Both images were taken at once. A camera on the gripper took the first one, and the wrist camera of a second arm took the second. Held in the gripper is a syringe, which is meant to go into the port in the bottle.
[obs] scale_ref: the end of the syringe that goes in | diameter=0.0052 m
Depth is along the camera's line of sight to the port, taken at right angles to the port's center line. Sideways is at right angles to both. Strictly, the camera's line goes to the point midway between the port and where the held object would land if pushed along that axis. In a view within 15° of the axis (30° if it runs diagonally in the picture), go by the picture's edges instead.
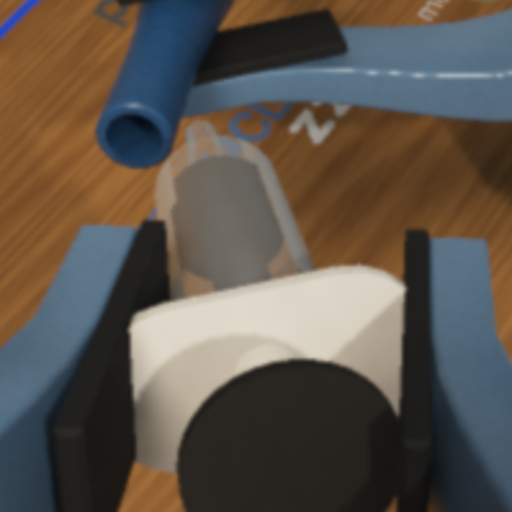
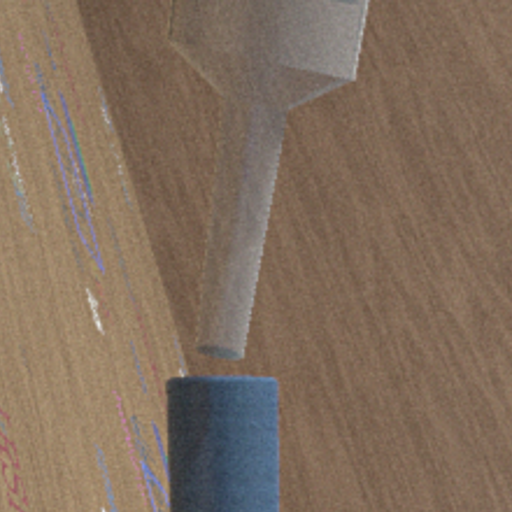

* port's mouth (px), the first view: (134, 138)
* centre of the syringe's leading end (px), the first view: (201, 135)
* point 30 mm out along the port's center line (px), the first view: (85, 272)
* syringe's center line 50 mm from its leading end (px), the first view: (245, 292)
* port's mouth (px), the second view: (221, 377)
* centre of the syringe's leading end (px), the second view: (219, 352)
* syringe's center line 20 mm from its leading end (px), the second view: (256, 93)
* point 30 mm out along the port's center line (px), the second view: (215, 26)
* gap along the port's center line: 1.8 mm
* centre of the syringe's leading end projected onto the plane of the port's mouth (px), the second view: (219, 373)
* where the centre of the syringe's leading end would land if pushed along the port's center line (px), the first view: (202, 128)
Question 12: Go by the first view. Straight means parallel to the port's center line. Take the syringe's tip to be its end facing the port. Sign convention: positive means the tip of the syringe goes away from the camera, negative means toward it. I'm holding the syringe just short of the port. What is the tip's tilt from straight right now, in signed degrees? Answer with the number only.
17.0
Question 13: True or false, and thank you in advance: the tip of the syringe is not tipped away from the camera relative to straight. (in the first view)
False
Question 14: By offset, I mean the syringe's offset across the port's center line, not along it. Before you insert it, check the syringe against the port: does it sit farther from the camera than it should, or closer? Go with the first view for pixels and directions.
Closer
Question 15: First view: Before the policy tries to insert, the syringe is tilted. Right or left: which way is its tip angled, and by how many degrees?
Left, 8.7 degrees
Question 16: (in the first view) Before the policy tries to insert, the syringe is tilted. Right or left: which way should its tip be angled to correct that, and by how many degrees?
Right, 8.7 degrees
